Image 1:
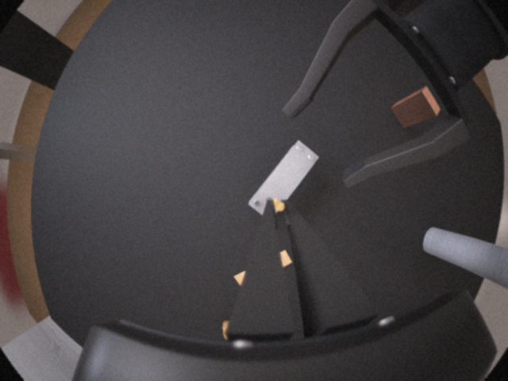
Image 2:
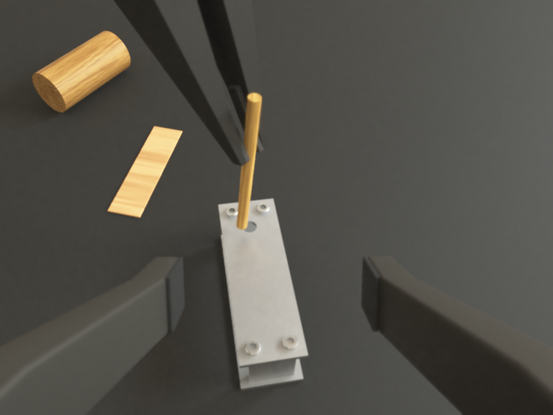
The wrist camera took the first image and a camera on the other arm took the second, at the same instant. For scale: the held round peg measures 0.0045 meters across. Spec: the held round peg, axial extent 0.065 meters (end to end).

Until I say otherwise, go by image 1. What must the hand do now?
Tilt the held round peg's back end 4° right and 2° down in the image, pivoting on its tip. Move the held round peg 4.6 mm left. Then push it straight in.
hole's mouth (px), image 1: x=269, y=200
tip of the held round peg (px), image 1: x=275, y=200
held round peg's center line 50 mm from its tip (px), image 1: x=278, y=204
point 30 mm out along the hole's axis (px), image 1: x=272, y=203
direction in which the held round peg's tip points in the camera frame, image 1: [0.08, 0.01, 1.00]
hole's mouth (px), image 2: x=249, y=226
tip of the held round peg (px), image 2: x=241, y=225
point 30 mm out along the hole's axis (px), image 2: x=249, y=179
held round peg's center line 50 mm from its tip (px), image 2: x=251, y=133
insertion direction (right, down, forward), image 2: [-0.03, 0.63, 0.77]
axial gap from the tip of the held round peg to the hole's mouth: 5.4 mm
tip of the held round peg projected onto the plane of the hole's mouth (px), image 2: x=241, y=233
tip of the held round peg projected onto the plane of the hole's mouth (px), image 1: x=274, y=200

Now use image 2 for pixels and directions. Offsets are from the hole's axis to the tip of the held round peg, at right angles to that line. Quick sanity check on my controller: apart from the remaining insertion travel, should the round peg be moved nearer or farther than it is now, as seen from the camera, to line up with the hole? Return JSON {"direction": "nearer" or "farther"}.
{"direction": "farther"}

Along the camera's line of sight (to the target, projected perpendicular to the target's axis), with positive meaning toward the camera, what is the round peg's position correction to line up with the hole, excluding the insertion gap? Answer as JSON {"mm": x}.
{"mm": -3.2}
